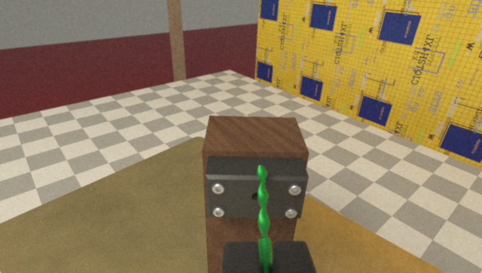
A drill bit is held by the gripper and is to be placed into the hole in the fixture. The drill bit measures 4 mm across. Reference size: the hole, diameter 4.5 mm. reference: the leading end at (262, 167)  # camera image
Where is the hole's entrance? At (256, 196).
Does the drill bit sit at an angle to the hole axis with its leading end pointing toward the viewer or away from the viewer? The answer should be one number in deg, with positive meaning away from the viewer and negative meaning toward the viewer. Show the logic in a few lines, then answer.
Leading end at (262, 167)
30 mm back along its center line: (264, 242)
If it were straight, that would be at (269, 226)
The difference has a component of 17.8 px away from the viewer
At about 2.2 px/mm, that's 17.8 / 2.2 = 8.1 mm
Its rear end leans asin(8.1 / 30) = 16° that way, so its leading end points toward the viewer
Answer: -16
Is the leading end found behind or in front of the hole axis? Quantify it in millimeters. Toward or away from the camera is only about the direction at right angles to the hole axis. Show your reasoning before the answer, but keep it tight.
Leading end at (262, 167), hole at (256, 196)
Gap along the axis ≈ 1.5 mm
Pushed straight in, it lands at (261, 165)
Its miss has a component of 30.3 px toward the viewer
Scale that way ≈ 1.88 px/mm
Offset = 30.3 / 1.88 = 16.1 mm
Answer: in front, 16.1 mm
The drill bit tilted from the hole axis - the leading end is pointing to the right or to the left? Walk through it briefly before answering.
Leading end at (262, 167)
30 mm back along its center line: (264, 242)
If it were straight, that would be at (269, 226)
The difference has a component of 5.8 px to the left
At about 3.2 px/mm, that's 5.8 / 3.2 = 1.8 mm
Its rear end leans asin(1.8 / 30) = 3° that way, so its leading end points to the right
Answer: right
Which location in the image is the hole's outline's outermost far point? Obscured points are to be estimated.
(257, 200)
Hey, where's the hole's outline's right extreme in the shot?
(262, 196)
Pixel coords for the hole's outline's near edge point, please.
(256, 192)
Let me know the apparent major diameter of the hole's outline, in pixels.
10 px
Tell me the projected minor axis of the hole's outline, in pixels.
8 px
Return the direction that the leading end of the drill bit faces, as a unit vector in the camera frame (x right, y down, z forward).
[0.02, -0.72, 0.69]
